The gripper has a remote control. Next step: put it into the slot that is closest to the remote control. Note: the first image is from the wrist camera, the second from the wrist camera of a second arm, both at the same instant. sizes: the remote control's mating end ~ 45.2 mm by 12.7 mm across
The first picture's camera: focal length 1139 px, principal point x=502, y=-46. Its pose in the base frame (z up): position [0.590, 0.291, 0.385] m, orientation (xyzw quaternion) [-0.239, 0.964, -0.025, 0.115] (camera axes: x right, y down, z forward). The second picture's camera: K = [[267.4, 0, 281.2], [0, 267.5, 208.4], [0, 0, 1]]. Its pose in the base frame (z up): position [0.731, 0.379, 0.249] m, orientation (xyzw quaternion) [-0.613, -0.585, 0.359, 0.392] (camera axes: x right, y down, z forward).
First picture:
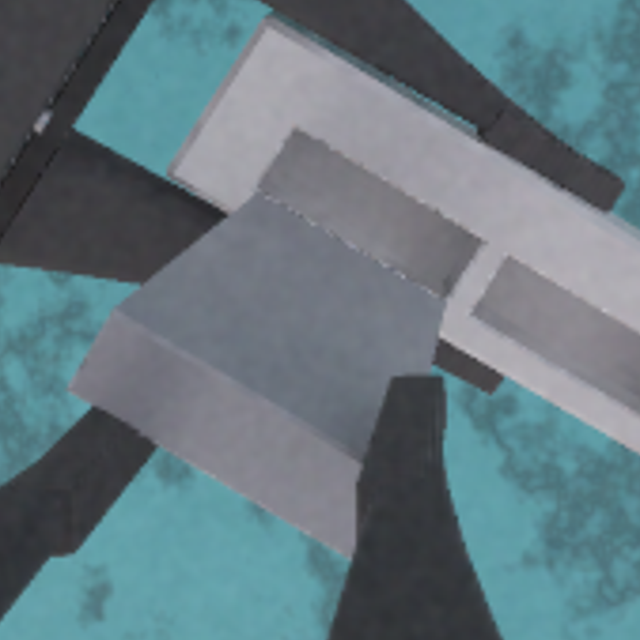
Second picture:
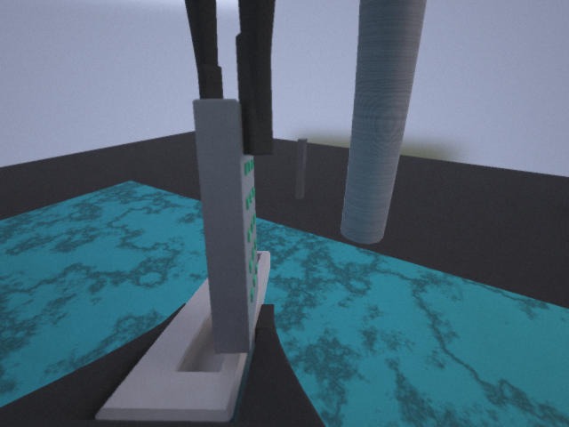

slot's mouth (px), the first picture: x=371, y=215
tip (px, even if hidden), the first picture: x=337, y=271
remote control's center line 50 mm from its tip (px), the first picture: x=288, y=349
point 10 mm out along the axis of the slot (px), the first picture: x=370, y=229
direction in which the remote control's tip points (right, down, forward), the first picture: [0.02, 0.02, 1.00]
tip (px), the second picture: x=240, y=315
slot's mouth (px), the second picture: x=215, y=332
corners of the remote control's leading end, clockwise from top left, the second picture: x=235, y=289, x=257, y=288, x=248, y=353, x=217, y=353
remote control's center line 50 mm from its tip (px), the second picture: x=234, y=204
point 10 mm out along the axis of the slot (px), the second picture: x=215, y=311
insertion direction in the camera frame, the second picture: [0.00, 0.99, 0.11]
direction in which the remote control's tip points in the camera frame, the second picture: [0.01, 0.97, 0.24]
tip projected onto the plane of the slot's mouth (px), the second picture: x=241, y=333
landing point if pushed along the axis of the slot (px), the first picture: x=339, y=259
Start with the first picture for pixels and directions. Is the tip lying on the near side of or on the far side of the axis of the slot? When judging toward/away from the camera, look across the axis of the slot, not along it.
far side
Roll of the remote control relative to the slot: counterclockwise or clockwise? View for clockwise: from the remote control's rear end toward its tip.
counterclockwise
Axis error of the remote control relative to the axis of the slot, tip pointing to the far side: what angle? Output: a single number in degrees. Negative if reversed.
4
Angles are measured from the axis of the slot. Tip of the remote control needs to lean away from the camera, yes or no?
No
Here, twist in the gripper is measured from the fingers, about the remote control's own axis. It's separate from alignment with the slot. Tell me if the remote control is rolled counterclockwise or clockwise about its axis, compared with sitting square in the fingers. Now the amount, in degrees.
clockwise, 32°
